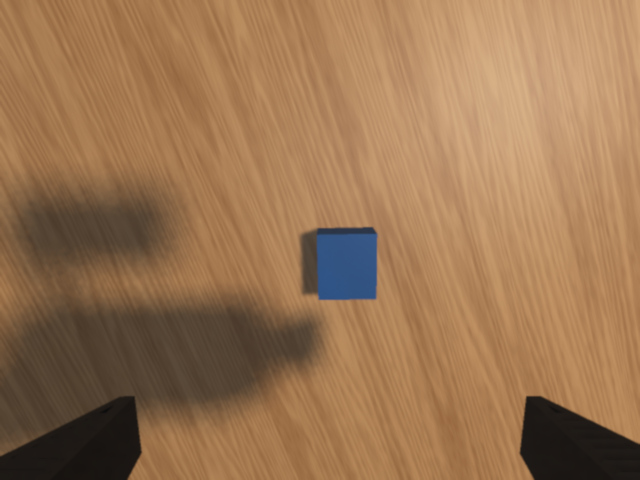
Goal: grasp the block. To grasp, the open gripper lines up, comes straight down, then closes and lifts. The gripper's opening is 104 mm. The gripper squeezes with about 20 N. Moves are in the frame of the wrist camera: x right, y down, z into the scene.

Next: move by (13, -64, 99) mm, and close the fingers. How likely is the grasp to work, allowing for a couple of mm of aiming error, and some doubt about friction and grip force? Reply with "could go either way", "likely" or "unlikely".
could go either way

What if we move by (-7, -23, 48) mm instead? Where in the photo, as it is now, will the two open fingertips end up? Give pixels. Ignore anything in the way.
(177, 310) and (440, 308)

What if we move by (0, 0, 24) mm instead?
(172, 390) and (484, 390)

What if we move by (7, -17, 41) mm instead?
(208, 329) and (484, 328)

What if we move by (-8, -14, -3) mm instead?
(102, 376) and (496, 376)

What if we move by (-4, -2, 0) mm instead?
(123, 418) and (507, 418)

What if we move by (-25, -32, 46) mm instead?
(131, 286) and (396, 285)
